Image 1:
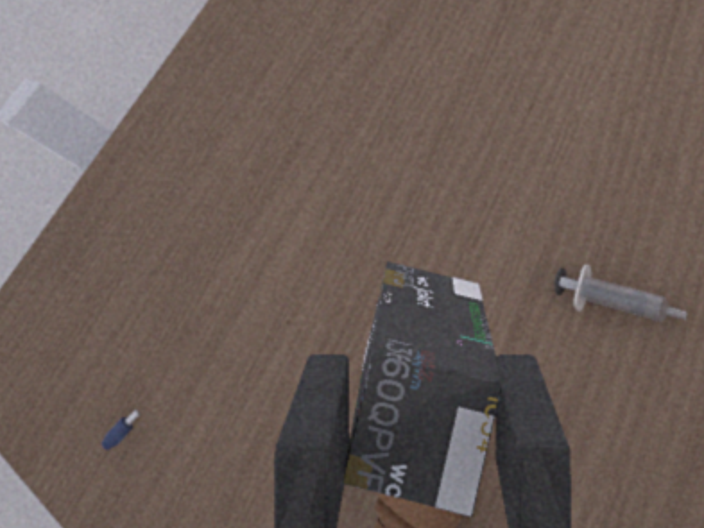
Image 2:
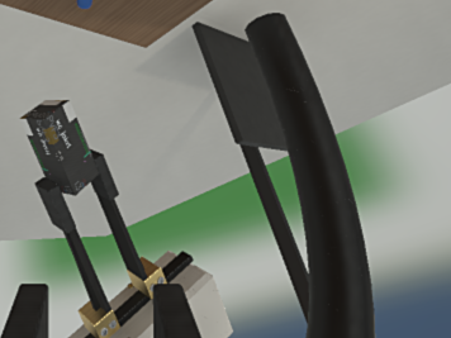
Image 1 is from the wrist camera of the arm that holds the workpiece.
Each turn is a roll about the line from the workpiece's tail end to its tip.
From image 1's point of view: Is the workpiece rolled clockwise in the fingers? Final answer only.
Yes

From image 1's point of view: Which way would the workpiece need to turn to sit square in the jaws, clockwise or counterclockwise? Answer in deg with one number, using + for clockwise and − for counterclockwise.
-14

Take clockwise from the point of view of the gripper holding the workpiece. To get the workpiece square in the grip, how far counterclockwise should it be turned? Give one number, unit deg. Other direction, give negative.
+14

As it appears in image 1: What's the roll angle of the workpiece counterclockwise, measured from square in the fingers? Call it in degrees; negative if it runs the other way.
-14
